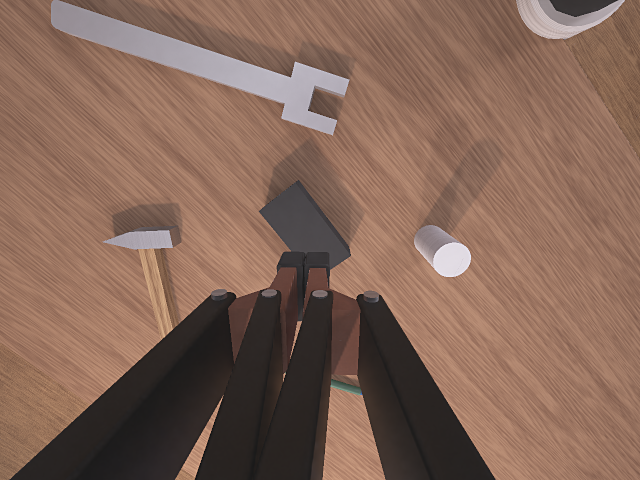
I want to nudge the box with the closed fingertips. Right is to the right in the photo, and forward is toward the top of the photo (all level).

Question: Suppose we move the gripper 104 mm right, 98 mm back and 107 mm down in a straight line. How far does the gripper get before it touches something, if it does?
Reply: All the way
